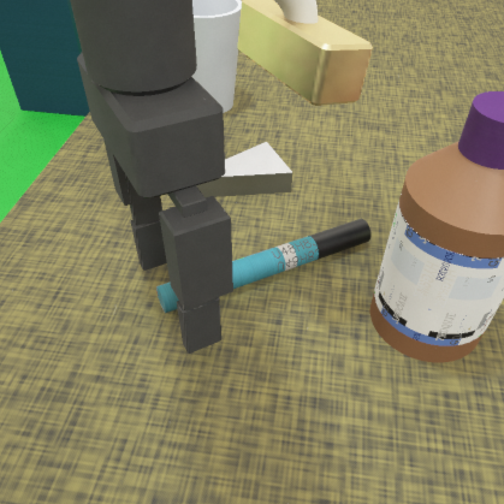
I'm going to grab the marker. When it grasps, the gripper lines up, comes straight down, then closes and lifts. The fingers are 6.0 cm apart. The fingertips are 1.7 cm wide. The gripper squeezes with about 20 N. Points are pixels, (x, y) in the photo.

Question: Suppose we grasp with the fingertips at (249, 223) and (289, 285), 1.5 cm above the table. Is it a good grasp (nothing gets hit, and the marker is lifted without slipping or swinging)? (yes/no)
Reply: no
